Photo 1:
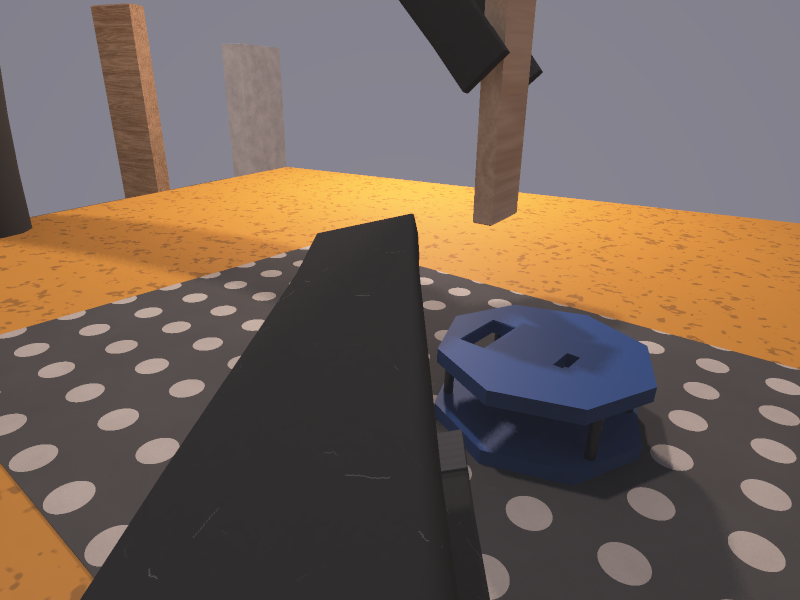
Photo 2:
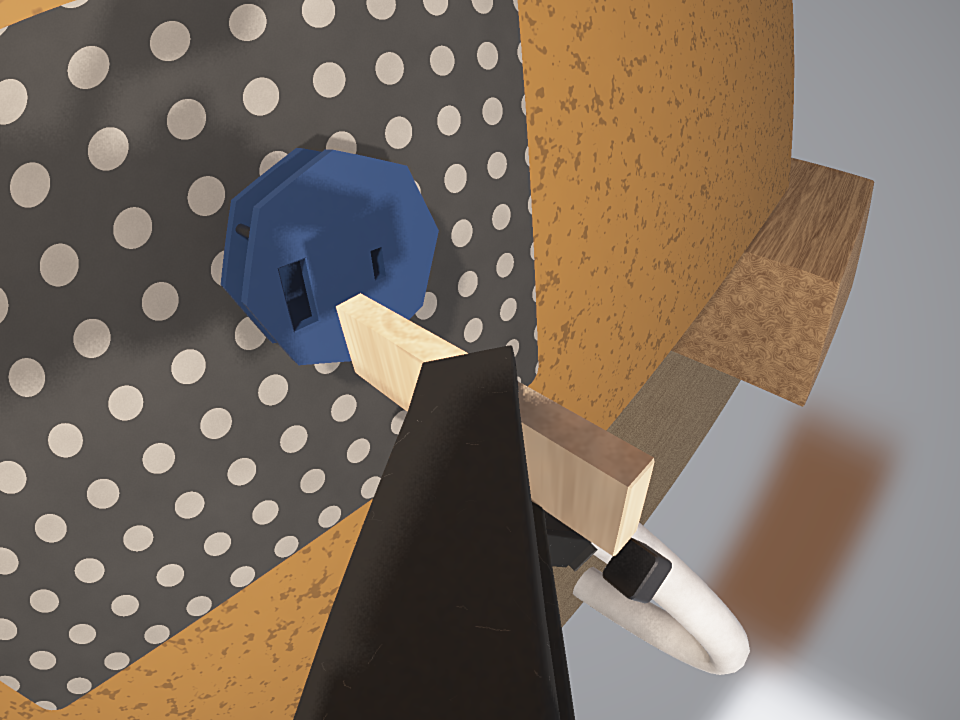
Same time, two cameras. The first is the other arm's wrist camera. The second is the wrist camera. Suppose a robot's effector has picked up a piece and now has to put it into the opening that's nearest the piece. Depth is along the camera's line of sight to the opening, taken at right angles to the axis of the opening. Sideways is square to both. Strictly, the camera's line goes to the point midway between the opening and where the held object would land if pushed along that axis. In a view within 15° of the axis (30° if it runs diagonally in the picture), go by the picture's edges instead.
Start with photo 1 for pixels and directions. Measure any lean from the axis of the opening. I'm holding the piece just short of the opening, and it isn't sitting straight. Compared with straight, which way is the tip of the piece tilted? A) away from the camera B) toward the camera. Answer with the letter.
A
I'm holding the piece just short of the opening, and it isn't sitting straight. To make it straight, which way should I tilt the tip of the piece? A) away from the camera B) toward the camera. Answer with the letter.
B
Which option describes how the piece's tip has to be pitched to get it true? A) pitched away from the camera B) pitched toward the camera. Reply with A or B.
B
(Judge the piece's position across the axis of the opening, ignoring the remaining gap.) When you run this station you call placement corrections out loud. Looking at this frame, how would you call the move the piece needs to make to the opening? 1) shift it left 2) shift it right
2
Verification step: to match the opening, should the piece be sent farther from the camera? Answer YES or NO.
NO
